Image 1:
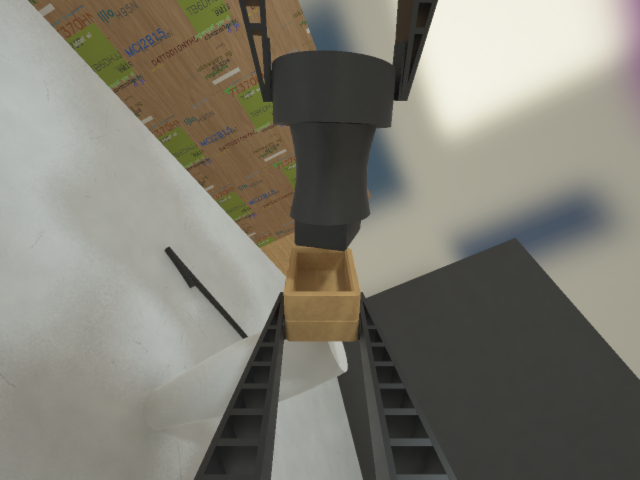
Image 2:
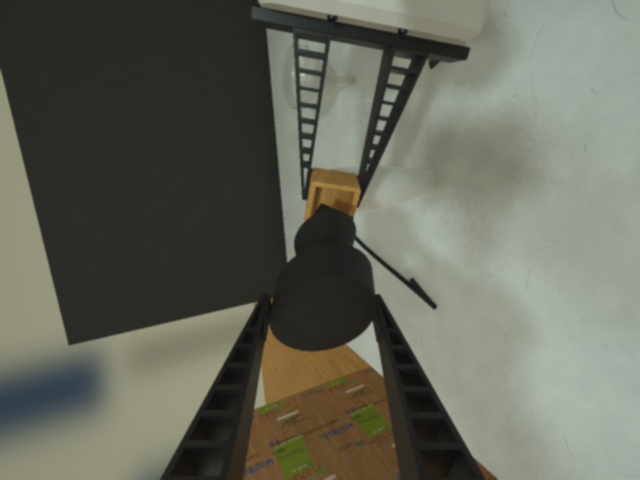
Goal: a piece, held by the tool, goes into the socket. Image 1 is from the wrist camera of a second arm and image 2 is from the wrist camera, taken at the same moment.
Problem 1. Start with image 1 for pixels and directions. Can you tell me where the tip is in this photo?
[329, 237]

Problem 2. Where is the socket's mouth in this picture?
[321, 268]

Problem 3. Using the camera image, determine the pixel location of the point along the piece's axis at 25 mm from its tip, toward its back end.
[332, 178]

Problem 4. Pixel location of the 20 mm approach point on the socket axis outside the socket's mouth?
[321, 226]

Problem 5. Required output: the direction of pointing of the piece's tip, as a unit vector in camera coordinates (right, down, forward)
[-0.02, 0.95, 0.30]

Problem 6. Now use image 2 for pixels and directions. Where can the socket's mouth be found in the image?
[330, 214]

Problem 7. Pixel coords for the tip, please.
[324, 227]

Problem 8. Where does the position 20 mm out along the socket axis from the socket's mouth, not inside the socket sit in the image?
[331, 231]

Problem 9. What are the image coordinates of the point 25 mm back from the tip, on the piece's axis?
[323, 256]

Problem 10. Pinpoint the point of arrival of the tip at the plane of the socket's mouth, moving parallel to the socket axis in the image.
[324, 215]

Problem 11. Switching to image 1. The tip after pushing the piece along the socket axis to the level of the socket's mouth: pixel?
[329, 266]

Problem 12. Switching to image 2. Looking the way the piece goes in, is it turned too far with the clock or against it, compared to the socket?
With it

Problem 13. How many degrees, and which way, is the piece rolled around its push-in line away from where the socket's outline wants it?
18° clockwise.

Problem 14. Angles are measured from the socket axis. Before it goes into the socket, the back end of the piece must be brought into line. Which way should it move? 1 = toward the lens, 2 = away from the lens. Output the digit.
1

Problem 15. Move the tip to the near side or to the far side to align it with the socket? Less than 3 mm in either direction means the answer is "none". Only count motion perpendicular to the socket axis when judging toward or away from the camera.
none

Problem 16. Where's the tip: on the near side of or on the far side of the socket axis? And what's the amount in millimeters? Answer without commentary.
0.4 mm to the far side

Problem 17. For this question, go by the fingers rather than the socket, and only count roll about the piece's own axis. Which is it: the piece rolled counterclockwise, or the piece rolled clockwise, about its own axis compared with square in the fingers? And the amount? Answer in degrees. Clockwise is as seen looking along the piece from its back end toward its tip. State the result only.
26° clockwise

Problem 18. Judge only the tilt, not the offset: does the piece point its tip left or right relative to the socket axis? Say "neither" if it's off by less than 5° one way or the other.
neither

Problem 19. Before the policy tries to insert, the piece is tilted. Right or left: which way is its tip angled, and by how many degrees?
Right, 3 degrees
